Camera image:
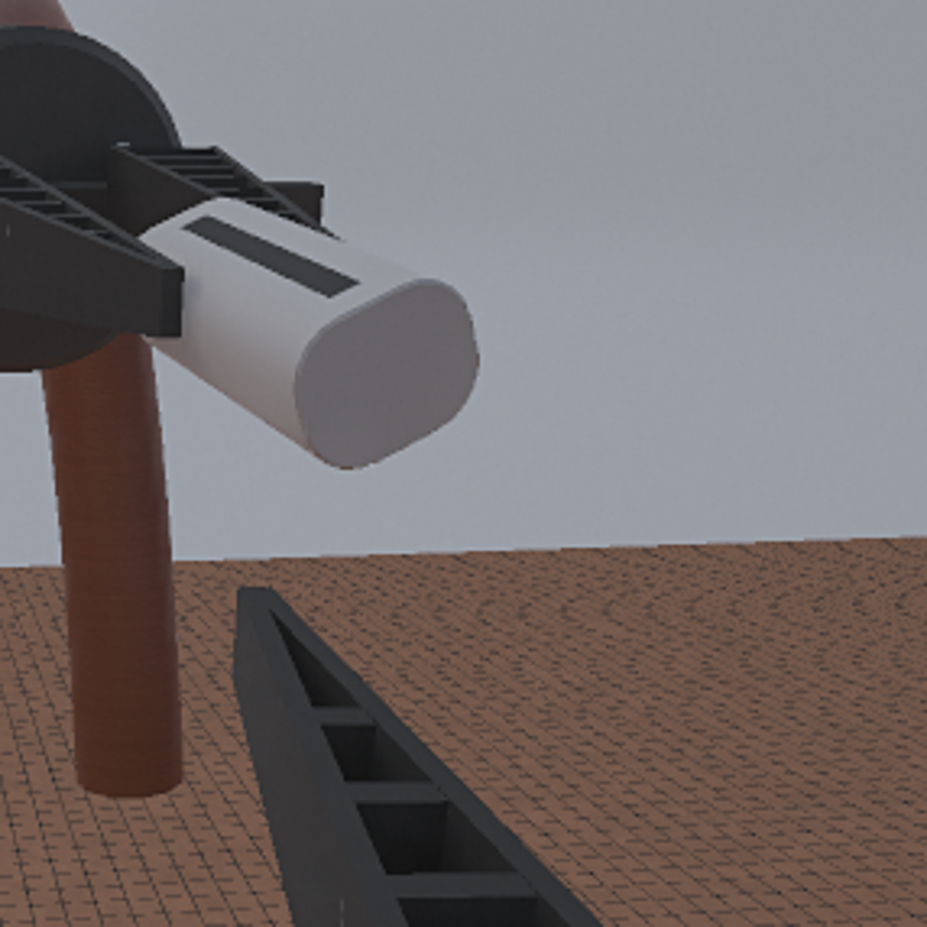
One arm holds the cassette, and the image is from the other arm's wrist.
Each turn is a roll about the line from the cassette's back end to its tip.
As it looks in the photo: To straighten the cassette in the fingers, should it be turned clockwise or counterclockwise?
clockwise
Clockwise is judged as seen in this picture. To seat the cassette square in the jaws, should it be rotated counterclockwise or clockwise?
clockwise
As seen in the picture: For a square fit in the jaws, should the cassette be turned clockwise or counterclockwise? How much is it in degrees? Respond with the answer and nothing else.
24 degrees clockwise
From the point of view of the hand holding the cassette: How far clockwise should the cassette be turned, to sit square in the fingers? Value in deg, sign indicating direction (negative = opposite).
-24
